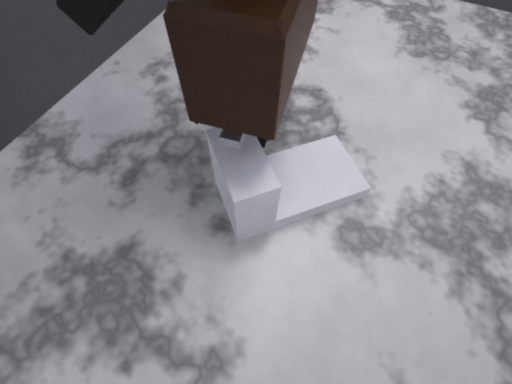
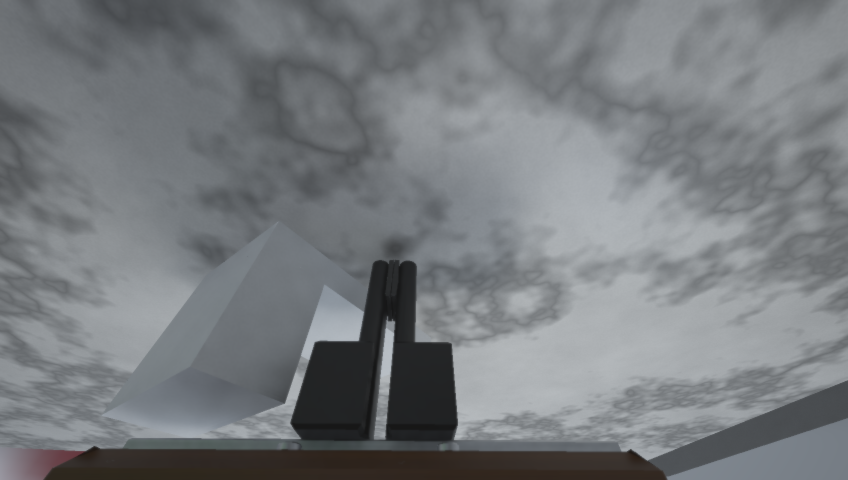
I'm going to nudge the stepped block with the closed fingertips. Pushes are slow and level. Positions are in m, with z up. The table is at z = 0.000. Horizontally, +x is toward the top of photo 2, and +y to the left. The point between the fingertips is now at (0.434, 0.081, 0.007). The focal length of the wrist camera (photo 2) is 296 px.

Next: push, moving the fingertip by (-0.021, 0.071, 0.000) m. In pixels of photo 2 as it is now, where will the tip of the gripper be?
(248, 304)

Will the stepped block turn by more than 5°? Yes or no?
Yes

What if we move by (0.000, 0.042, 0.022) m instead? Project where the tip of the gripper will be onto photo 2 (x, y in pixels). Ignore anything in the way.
(278, 315)
